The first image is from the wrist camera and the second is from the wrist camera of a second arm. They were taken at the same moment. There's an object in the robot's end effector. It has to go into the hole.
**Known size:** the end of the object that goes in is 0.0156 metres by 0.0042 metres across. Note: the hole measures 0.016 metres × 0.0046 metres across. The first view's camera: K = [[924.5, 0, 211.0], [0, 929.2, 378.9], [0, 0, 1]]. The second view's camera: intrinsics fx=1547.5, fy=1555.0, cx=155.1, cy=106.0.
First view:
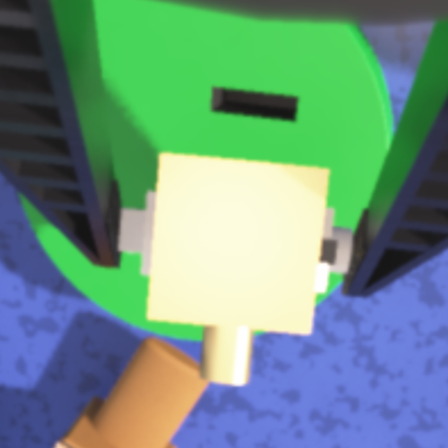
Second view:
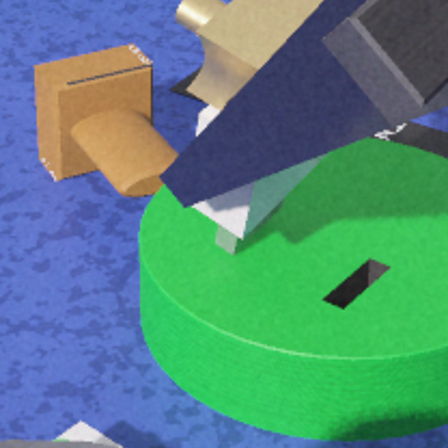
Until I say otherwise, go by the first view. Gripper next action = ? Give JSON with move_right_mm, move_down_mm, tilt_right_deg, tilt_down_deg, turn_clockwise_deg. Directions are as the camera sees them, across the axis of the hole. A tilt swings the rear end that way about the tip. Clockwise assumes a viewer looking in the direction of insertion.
{"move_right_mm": 2.4, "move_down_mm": -23.8, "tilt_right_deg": -10, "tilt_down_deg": 14, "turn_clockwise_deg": 1}
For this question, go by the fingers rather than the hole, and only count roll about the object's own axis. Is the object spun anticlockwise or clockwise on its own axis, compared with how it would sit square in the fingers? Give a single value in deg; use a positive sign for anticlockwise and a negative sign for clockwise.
1.2
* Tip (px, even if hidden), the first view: (237, 235)
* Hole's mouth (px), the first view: (253, 104)
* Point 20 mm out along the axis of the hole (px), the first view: (232, 122)
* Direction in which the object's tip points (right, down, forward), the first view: [0.03, -0.18, 0.98]
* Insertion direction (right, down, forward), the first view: [0.21, -0.41, 0.89]
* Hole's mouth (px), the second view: (356, 283)
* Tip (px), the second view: (248, 226)
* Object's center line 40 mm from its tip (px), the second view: (282, 73)
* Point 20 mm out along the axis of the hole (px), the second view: (363, 187)
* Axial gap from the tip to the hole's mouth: 2 mm
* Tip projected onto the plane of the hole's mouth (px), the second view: (248, 235)
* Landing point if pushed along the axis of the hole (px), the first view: (239, 232)
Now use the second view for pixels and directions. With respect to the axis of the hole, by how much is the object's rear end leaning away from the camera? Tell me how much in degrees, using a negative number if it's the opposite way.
-16.0
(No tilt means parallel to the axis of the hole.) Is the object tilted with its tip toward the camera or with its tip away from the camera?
It's tilted 16.0° with its tip away from the camera.
